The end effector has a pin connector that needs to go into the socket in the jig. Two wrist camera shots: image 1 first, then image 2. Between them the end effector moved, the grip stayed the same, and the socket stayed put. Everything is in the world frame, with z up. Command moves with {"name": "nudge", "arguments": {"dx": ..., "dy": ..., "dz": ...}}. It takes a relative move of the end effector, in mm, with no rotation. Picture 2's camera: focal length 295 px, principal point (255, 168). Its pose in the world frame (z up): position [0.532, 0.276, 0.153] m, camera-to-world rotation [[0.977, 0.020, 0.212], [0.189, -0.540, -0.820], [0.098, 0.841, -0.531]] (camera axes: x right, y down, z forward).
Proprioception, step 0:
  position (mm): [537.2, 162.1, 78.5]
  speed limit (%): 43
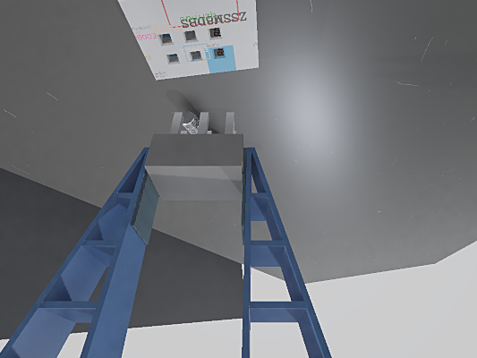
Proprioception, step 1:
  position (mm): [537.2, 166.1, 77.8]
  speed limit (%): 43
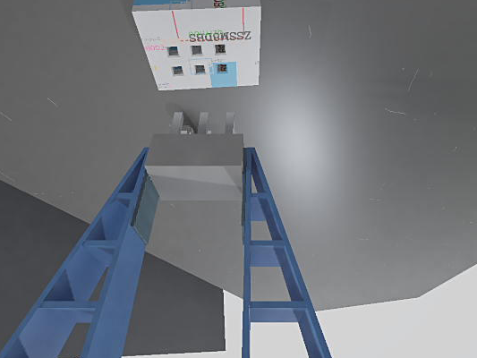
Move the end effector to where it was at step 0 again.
{"name": "nudge", "arguments": {"dx": 0.0, "dy": -4.0, "dz": 0.7}}

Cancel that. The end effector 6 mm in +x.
{"name": "nudge", "arguments": {"dx": 6.0, "dy": 0.0, "dz": 0.0}}

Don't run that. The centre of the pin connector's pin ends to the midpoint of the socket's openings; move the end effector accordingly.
{"name": "nudge", "arguments": {"dx": -4.3, "dy": 7.2, "dz": -37.6}}

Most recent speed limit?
43%
